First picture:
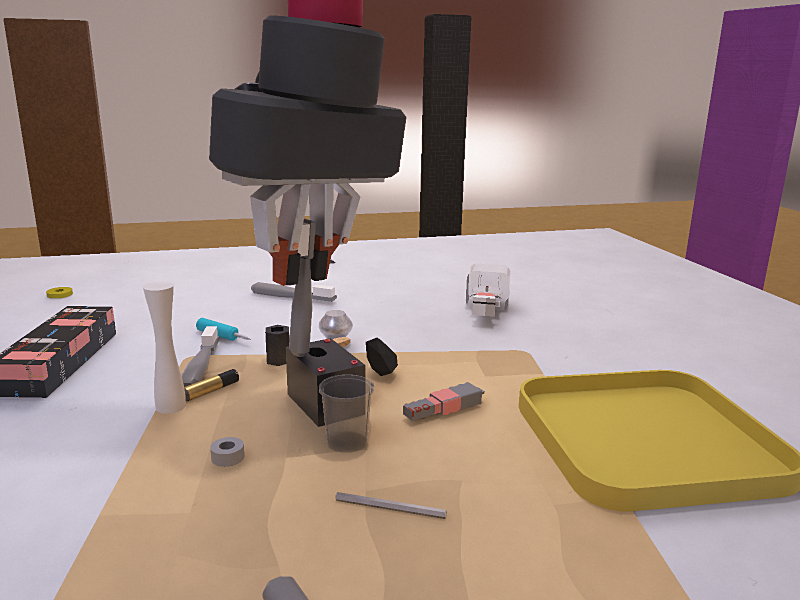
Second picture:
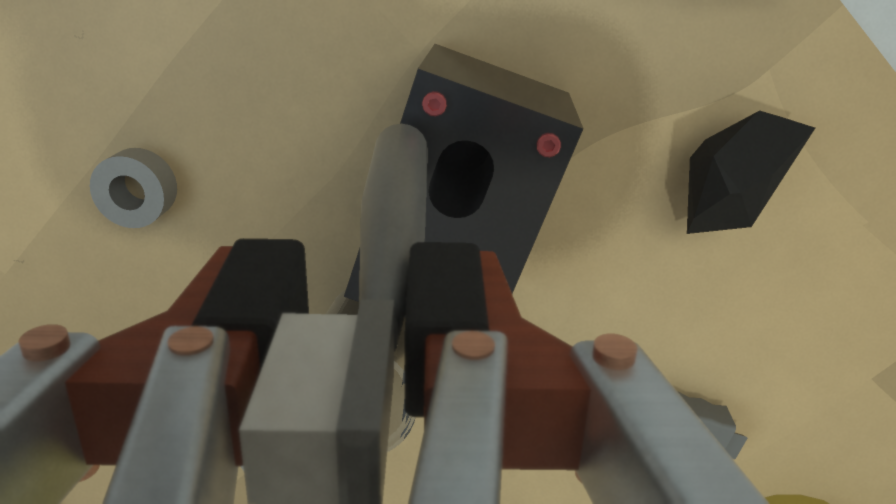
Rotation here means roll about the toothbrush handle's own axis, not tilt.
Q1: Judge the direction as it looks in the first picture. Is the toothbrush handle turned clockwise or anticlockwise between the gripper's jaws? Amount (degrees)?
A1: 0°
